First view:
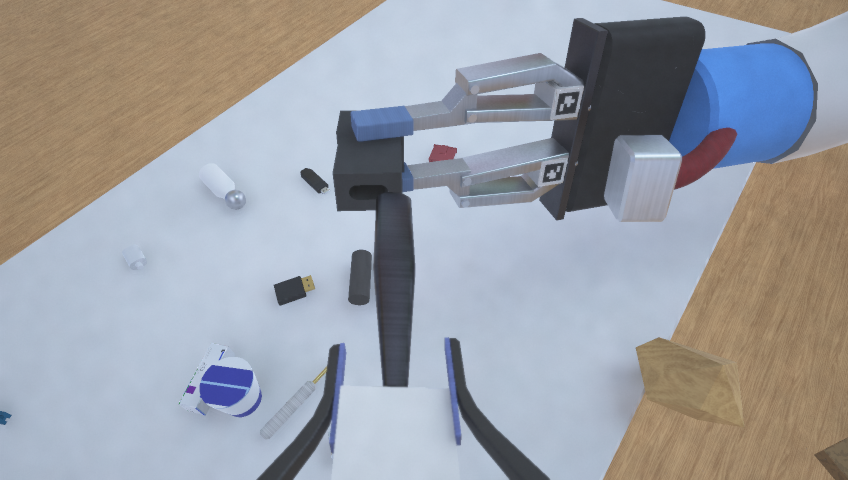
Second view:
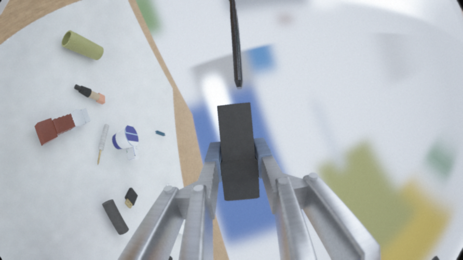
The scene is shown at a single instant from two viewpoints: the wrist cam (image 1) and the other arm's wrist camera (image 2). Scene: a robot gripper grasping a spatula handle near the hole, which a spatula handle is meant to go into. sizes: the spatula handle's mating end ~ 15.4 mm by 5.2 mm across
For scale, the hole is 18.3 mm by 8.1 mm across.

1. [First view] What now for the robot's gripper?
Tilt the spatula handle's back end 2.5 deg away from the camera, pivoting on its leading end. Turn it 6.0 deg counterclockwise, as seen from its back end. Move the spatula handle 11 mm left and 6 mm away from the camera. Then guide it straight in.
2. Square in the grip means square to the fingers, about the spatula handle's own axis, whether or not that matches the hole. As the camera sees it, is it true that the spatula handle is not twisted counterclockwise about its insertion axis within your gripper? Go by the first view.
Yes
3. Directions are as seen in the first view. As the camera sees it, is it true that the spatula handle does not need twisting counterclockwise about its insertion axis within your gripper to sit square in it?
No
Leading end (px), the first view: (393, 195)
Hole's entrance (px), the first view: (368, 192)
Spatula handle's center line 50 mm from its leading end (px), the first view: (394, 266)
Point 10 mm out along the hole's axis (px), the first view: (367, 204)
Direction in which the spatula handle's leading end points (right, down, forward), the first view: [-0.05, -0.59, 0.81]
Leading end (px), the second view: (239, 88)
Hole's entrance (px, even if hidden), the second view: (233, 105)
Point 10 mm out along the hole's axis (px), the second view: (232, 91)
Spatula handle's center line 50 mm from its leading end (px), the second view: (234, 23)
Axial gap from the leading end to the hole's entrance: 10 mm
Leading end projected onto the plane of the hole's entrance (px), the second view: (240, 103)
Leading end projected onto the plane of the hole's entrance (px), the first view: (393, 183)
